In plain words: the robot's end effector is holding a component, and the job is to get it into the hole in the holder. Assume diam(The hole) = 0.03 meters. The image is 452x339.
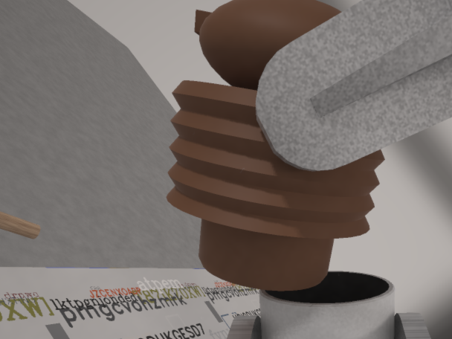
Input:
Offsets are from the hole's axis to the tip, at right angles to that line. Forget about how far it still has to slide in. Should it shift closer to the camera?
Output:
No
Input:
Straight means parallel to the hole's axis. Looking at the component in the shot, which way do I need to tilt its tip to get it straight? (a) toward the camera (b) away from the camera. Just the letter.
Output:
a
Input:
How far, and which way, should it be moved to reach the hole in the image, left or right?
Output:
14.6 mm right
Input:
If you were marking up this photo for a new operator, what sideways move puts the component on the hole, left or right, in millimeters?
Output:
Right, 14.6 mm
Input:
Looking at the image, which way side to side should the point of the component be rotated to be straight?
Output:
Right
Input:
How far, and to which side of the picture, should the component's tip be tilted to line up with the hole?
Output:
11° to the right
